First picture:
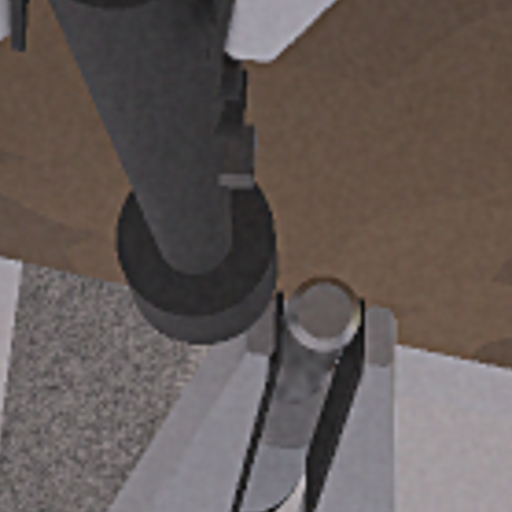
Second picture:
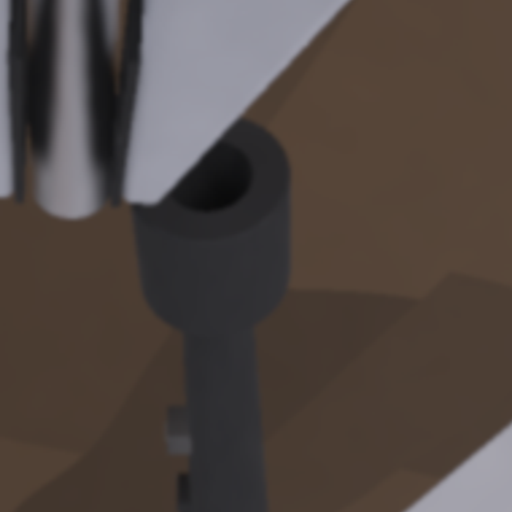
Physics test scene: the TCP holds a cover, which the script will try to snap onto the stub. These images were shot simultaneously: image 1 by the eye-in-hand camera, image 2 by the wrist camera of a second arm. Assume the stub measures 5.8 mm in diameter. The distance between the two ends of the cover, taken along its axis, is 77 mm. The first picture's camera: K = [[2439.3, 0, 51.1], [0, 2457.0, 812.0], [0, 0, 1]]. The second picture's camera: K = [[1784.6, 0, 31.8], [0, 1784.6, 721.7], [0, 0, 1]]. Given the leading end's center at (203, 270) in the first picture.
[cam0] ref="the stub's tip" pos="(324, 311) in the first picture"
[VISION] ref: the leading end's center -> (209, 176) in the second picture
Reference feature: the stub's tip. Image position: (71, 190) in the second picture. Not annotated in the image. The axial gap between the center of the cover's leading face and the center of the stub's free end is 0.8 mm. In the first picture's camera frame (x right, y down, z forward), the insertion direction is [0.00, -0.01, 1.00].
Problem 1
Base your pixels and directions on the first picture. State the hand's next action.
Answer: Tilt the cover's tail end 6.3 degrees to the right, pivoting on its leading end. Move the cover 9.5 mm to the right and 3.0 mm toward the bottom of the picture. Then slide it straight on.
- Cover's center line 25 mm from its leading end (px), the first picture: (183, 190)
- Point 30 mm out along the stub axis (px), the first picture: (374, 222)
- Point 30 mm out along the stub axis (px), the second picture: (72, 413)
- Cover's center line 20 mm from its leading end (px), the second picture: (218, 335)
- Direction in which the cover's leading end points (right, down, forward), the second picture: [-0.13, -0.37, -0.92]
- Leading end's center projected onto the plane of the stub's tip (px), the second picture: (209, 169)
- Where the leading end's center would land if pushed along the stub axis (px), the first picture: (202, 272)
